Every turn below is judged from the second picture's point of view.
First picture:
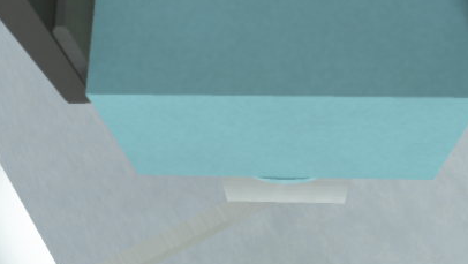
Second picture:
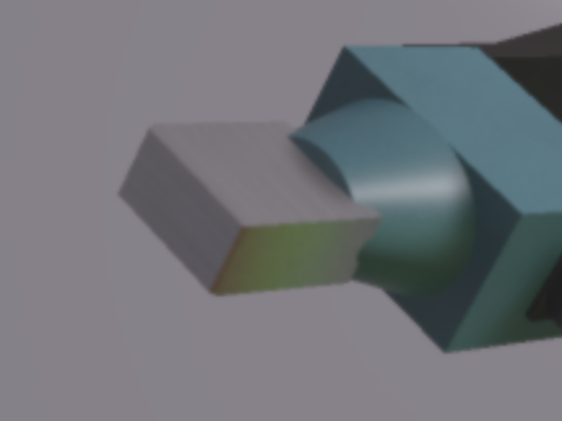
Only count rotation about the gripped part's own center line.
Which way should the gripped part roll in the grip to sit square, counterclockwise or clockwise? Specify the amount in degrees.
2° clockwise
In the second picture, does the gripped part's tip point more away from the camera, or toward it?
toward
